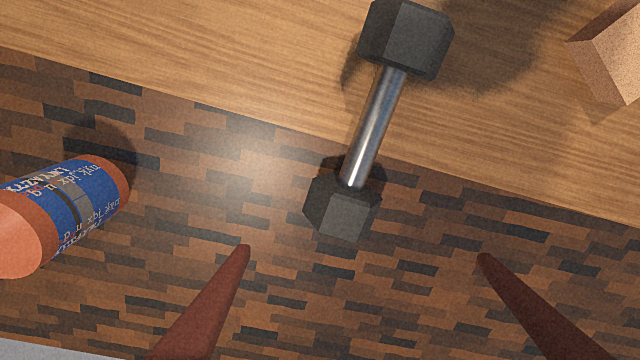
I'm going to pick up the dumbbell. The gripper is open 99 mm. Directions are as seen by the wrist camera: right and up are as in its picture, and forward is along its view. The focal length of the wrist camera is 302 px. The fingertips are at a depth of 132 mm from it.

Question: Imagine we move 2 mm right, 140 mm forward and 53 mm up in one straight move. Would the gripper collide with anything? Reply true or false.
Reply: false

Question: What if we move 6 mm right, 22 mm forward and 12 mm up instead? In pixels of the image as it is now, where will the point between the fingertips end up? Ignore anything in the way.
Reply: [369, 220]

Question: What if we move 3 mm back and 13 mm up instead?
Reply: [364, 226]
